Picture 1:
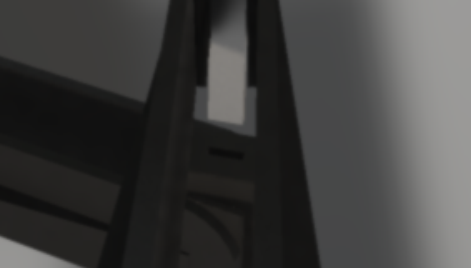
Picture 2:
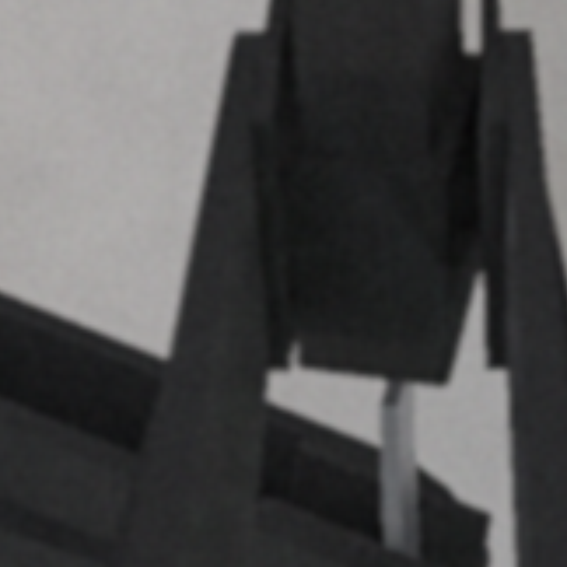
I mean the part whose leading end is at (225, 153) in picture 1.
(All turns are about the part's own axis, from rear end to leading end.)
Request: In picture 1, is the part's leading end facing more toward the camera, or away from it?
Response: Toward

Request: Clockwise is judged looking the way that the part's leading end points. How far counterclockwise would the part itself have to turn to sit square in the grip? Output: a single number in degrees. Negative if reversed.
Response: 11
